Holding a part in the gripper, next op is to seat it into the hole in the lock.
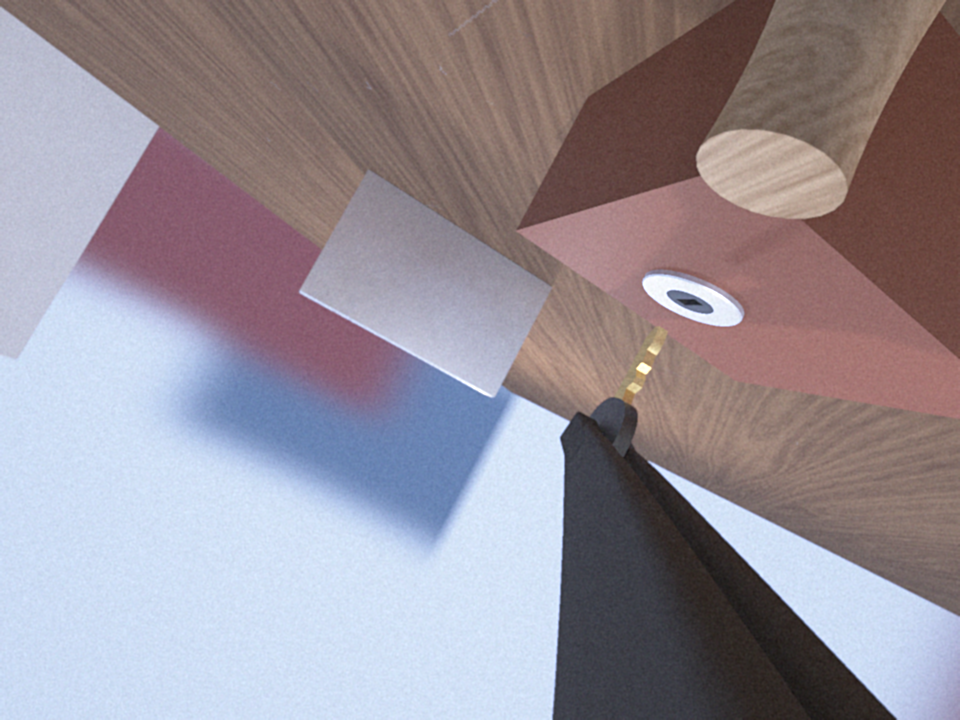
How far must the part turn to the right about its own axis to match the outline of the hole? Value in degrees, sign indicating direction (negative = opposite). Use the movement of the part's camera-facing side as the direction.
12

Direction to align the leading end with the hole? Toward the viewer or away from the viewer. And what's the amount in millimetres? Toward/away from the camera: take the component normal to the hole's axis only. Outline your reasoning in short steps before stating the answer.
Leading end at (662, 328), hole at (689, 302)
Gap along the axis ≈ 9.5 mm
Pushed straight in, it lands at (679, 295)
Its miss has a component of 2.3 px toward the viewer
Scale that way ≈ 1.34 px/mm
Offset = 2.3 / 1.34 = 1.7 mm
So: 1.7 mm away

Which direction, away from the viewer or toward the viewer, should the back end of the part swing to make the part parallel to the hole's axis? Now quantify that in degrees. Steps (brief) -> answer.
If it were straight, the part would be seen about 75° from end-on
It's seen about 77° from end-on
Its back end leans 77 - 75 = 2° away from the viewer, so its leading end points toward the viewer
So: 2° toward

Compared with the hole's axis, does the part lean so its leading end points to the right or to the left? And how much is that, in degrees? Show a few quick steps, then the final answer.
Leading end at (662, 328)
20 mm back along its center line: (623, 400)
If it were straight, that would be at (625, 401)
The difference has a component of 2.1 px to the left
At about 4.24 px/mm, that's 2.1 / 4.24 = 0.5 mm
Its back end leans asin(0.5 / 20) = 1° that way, so its leading end points to the right
So: 1° right

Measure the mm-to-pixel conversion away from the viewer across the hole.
1.3

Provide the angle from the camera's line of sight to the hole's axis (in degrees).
71

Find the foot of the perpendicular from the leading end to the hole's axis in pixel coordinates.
(672, 335)
